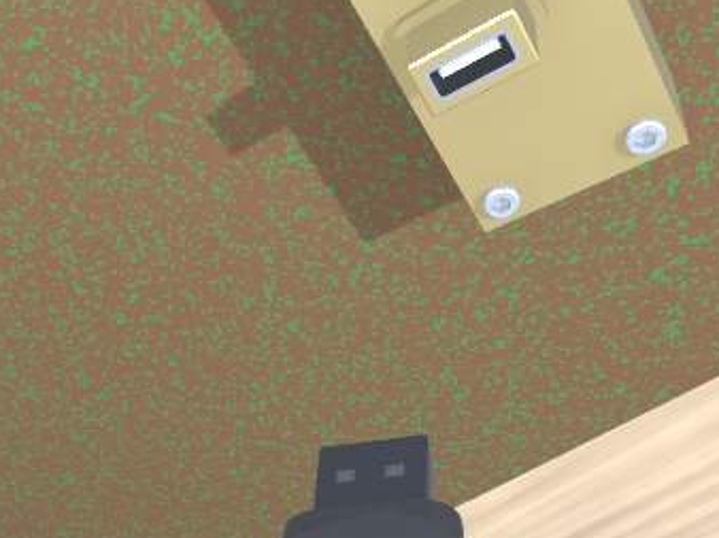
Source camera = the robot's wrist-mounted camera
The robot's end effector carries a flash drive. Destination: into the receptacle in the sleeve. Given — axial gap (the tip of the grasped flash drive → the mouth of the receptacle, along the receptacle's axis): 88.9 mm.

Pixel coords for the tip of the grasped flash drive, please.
[375, 454]
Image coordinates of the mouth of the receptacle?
[471, 66]
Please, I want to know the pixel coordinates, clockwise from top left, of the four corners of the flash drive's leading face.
[319, 446], [427, 432], [433, 462], [327, 474]
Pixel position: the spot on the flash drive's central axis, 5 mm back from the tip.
[373, 483]
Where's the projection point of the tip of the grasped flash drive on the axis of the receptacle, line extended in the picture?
[481, 457]
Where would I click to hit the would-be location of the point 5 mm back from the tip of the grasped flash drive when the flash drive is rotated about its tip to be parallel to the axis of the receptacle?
[374, 485]
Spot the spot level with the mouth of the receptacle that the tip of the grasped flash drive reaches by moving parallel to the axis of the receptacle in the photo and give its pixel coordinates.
[397, 71]
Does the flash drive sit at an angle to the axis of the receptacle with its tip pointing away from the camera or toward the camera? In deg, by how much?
away, 3 degrees
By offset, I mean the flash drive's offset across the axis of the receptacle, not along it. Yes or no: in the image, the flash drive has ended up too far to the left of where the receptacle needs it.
Yes
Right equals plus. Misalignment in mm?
-11.4 mm
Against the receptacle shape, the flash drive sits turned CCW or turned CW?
CW
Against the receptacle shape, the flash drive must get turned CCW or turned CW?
CCW
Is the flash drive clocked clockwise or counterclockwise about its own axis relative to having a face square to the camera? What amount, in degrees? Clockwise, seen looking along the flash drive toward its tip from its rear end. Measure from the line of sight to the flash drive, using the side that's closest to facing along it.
counterclockwise, 13 degrees
